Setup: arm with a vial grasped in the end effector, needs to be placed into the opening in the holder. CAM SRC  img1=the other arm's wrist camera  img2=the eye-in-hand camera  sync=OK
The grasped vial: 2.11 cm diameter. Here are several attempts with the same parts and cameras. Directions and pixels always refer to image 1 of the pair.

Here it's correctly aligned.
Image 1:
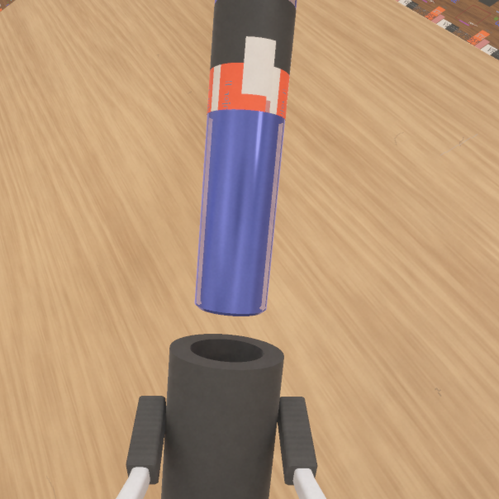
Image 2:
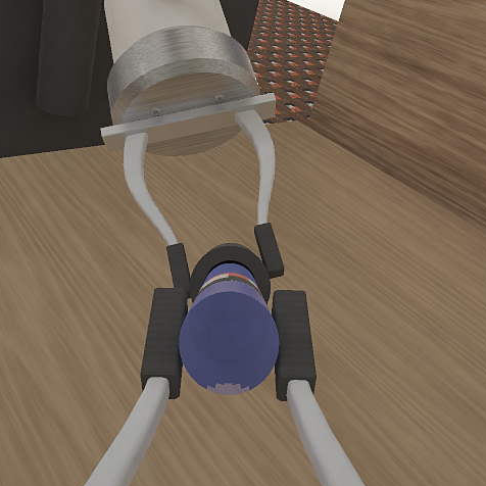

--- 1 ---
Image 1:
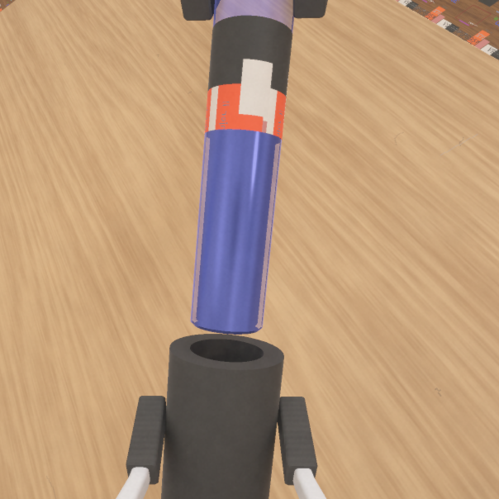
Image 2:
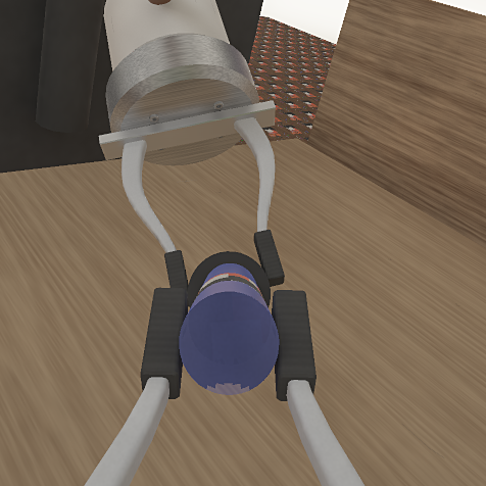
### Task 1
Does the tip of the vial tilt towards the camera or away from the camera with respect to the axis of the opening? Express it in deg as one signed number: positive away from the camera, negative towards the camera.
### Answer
-2

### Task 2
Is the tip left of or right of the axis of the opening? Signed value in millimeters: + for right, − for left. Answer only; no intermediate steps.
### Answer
-0.8

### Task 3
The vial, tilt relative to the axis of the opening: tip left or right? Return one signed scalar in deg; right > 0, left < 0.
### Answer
0

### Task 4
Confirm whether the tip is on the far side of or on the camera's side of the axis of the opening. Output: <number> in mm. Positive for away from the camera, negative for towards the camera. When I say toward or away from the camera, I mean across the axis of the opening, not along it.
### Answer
-1.7
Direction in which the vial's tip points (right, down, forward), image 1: [-0.09, 0.98, 0.16]

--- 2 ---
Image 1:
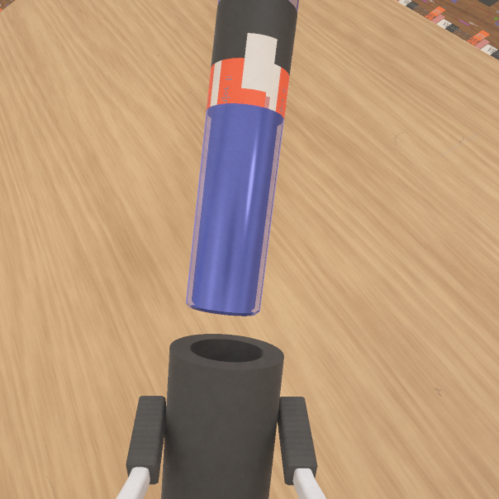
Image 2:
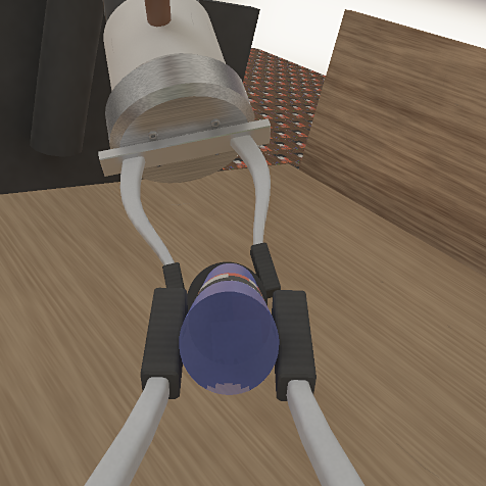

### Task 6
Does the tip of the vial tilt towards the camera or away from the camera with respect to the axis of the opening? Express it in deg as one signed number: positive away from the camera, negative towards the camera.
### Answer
-5

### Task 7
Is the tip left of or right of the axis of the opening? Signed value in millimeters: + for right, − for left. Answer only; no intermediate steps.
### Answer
-2.2

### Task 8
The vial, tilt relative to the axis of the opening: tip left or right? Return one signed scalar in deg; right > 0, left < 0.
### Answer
-2

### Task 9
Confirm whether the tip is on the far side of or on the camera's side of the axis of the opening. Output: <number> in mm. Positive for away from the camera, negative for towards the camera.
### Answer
-5.1
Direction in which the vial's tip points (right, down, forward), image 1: [-0.11, 0.99, 0.11]

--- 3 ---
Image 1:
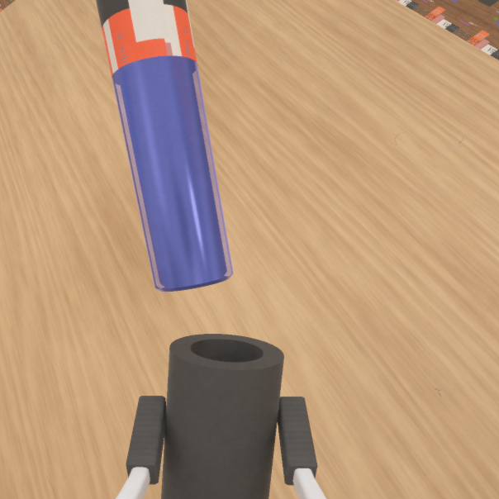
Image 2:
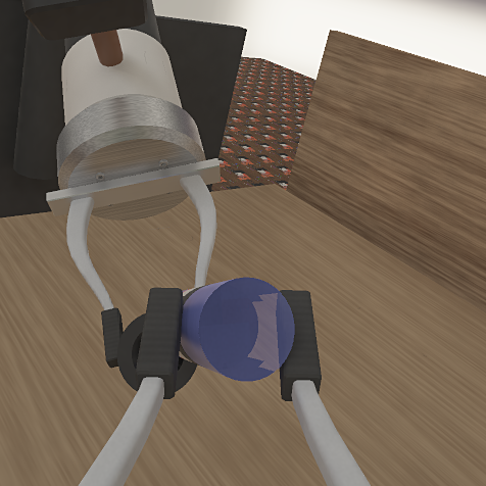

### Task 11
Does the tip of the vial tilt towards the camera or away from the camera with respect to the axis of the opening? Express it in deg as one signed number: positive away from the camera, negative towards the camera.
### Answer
-2

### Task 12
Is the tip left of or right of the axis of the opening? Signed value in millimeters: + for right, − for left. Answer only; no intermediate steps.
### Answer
-10.3

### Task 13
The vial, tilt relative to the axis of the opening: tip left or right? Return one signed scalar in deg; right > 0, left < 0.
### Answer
14

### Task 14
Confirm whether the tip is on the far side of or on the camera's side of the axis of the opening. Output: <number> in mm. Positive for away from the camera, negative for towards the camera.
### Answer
-11.3
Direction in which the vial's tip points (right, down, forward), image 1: [0.17, 0.97, 0.17]

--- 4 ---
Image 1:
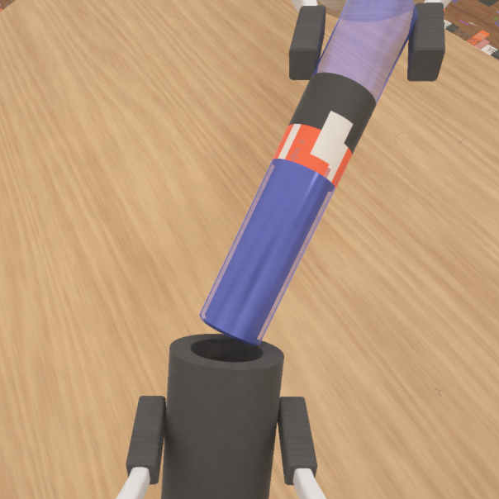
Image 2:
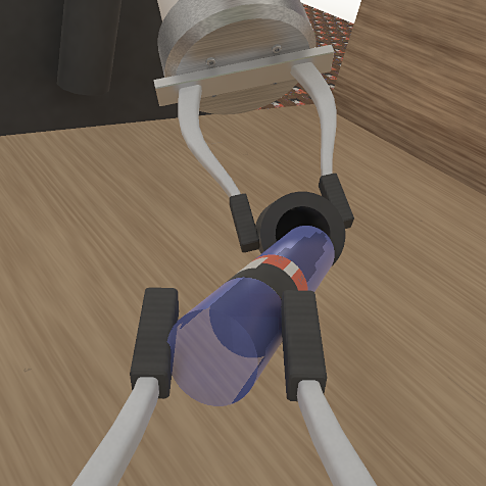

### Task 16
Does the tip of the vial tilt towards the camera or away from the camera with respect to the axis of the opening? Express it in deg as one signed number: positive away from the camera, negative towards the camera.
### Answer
-7

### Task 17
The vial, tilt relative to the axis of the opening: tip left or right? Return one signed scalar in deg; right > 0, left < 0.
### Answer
-21

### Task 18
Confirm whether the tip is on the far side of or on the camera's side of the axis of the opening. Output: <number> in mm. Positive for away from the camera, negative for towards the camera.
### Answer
7.1
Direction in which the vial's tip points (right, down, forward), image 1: [-0.43, 0.90, 0.08]
